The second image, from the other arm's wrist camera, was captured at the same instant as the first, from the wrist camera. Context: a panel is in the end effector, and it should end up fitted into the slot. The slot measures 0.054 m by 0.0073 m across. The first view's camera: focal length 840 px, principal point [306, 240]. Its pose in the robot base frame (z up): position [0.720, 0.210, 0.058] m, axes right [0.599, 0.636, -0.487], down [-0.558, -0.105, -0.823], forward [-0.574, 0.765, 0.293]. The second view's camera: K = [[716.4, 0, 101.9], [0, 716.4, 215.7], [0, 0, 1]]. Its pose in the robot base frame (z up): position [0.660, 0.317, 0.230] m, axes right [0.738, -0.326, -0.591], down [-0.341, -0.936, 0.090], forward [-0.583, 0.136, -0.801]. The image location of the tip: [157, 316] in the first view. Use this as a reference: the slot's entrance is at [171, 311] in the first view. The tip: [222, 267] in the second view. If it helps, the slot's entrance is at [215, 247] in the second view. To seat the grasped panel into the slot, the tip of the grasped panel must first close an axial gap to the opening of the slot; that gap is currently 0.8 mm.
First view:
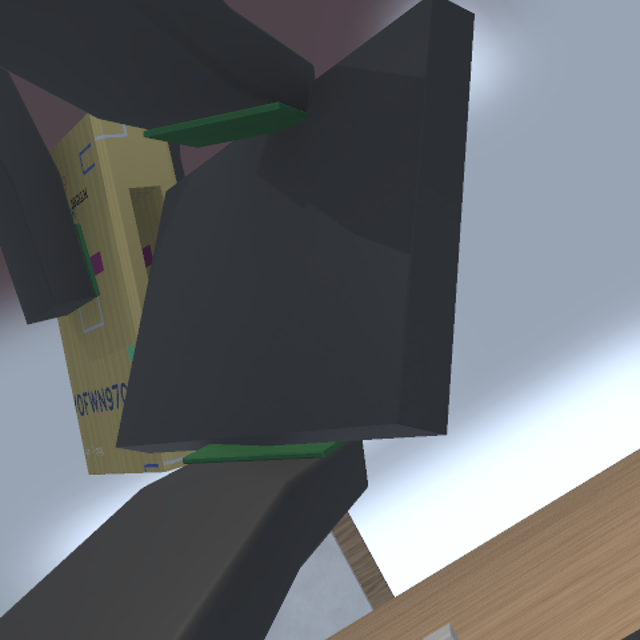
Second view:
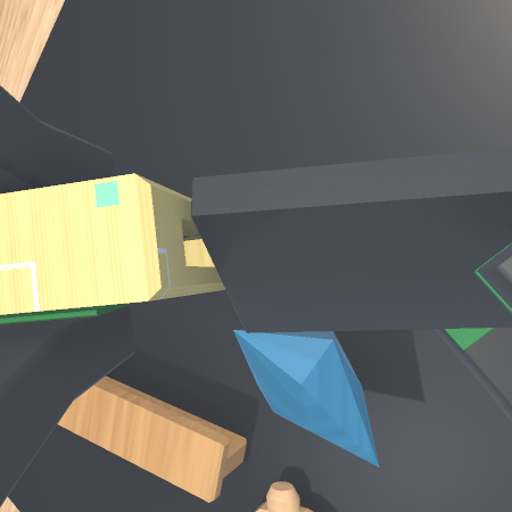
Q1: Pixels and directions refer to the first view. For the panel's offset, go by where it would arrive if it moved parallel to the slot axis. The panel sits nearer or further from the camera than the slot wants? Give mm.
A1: Nearer, 3.8 mm.
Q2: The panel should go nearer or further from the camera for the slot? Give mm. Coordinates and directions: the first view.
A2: Further, 3.8 mm.
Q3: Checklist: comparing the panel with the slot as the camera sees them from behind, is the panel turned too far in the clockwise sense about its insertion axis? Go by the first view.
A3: Yes
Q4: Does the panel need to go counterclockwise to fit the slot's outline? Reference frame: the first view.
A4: Yes
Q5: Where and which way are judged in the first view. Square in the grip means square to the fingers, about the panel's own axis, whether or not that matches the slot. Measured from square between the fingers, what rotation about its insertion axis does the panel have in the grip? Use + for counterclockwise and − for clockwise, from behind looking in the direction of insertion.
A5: -21°
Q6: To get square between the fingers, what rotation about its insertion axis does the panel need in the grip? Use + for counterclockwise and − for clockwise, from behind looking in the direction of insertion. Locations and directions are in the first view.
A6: 21°
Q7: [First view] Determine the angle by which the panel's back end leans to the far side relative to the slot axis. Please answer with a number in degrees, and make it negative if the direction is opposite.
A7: -3
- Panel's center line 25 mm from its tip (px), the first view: [208, 294]
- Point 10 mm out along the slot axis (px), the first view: [193, 303]
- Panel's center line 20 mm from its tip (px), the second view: [335, 261]
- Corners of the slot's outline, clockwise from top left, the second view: [181, 218], [235, 234], [239, 267], [186, 266]
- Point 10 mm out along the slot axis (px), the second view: [270, 241]
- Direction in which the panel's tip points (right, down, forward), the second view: [-0.94, 0.08, 0.33]
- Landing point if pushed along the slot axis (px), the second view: [218, 267]
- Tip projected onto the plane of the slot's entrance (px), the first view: [155, 317]
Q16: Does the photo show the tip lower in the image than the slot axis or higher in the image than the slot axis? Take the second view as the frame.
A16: Lower
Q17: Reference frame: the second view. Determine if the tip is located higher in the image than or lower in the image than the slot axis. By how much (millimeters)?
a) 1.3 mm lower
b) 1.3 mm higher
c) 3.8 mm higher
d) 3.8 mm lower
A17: d
